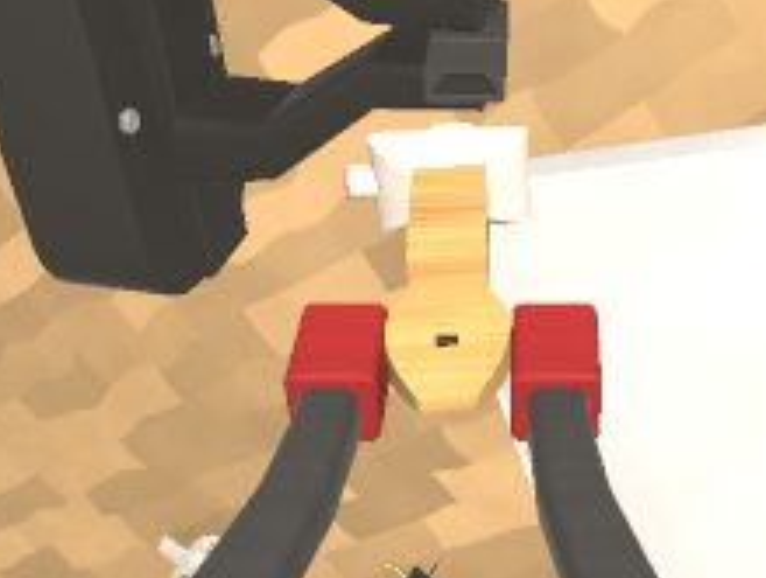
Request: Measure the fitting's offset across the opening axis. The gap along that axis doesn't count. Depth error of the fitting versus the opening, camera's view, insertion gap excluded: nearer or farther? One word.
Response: nearer
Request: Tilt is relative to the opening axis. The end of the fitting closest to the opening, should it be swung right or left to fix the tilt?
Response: It should be swung right.
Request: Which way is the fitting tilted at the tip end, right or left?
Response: Left
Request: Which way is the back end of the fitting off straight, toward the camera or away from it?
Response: Toward the camera, by 2°.
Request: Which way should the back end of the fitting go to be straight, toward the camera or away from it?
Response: Away from the camera, by 2°.
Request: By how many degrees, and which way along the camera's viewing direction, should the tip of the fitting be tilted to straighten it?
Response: 2° toward the camera
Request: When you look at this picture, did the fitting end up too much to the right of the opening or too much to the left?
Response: left
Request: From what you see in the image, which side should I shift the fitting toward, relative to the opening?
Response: The right
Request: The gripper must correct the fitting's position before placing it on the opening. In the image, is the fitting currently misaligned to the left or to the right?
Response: To the left
